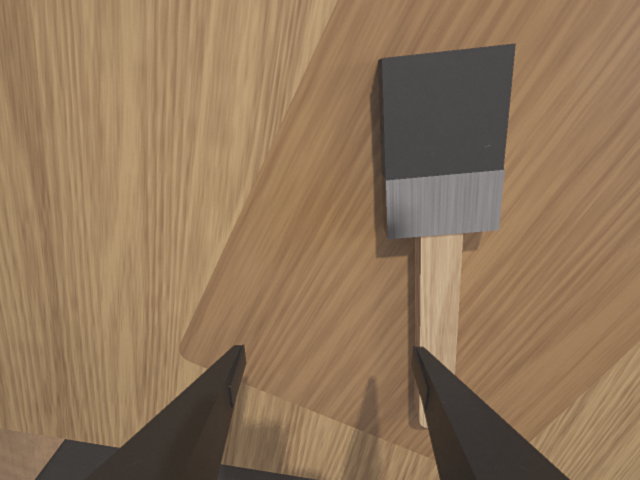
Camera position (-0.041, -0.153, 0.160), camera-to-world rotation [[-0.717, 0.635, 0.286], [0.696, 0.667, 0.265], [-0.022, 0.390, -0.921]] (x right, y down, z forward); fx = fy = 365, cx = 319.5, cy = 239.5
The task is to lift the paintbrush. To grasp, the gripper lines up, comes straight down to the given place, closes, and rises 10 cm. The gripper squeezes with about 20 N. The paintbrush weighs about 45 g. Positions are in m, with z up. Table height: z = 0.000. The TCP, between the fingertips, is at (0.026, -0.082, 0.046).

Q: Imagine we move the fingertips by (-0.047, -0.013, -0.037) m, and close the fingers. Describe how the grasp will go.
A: A finger hits the paintbrush on the way in.
